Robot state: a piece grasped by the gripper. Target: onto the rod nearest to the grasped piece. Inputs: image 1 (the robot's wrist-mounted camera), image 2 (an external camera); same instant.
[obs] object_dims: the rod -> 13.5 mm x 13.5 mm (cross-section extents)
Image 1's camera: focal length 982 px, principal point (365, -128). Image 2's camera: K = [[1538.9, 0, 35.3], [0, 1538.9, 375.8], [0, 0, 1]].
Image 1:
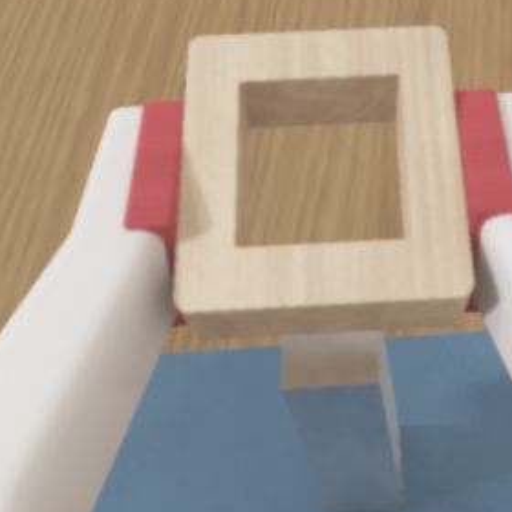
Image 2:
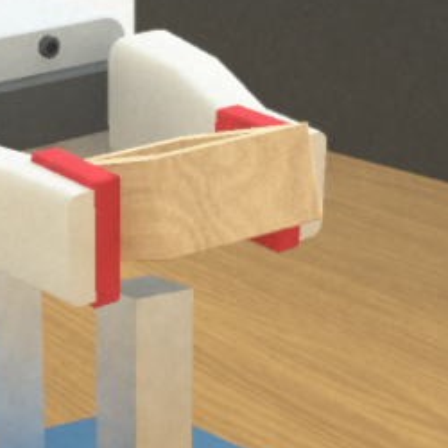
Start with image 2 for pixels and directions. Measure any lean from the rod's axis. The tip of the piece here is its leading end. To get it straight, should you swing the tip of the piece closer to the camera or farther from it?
farther
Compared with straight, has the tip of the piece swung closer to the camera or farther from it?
closer
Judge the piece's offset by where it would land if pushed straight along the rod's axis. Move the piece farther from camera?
Yes
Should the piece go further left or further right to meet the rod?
left
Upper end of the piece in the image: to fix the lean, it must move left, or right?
right
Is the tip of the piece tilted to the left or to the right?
The tip is tilted to the right.
